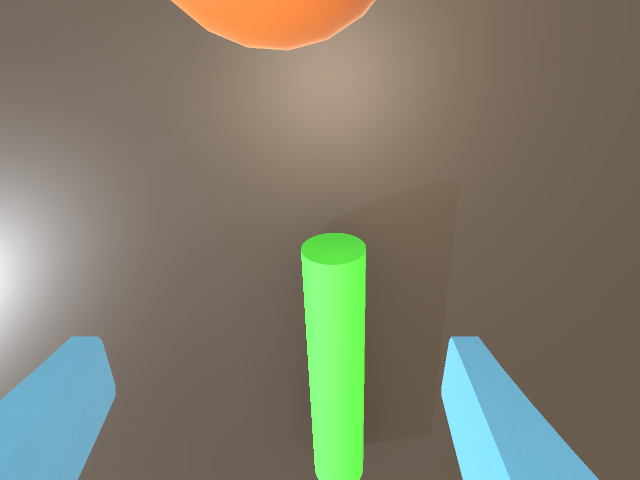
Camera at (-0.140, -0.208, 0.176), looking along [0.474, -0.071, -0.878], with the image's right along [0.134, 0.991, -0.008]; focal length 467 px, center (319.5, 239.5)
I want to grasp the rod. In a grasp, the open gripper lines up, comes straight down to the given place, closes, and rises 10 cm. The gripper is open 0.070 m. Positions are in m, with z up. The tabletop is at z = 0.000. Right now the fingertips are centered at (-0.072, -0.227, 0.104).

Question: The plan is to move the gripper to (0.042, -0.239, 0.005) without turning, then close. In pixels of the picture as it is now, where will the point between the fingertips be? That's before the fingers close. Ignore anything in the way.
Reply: (309, 395)

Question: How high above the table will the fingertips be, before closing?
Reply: 0.005 m

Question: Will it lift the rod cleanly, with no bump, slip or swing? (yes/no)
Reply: yes

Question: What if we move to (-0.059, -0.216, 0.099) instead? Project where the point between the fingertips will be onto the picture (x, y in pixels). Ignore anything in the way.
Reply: (337, 390)

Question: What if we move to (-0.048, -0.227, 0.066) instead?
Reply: (302, 335)
